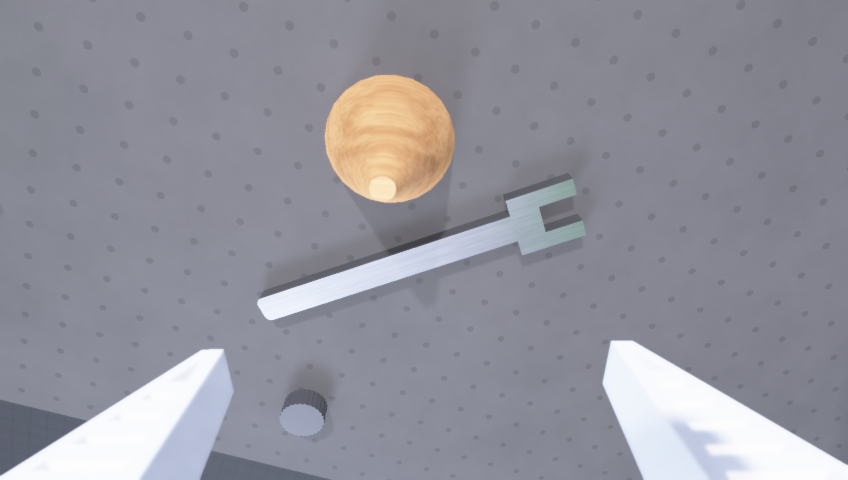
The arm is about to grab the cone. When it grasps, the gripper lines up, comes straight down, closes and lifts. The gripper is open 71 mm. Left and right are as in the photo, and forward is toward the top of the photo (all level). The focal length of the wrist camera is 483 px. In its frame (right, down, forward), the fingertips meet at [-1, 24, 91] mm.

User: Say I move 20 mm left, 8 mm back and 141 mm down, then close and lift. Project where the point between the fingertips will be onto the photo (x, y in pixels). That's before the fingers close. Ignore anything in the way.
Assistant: [372, 171]

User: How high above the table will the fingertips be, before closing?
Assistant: 49 mm

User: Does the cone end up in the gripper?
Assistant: Yes
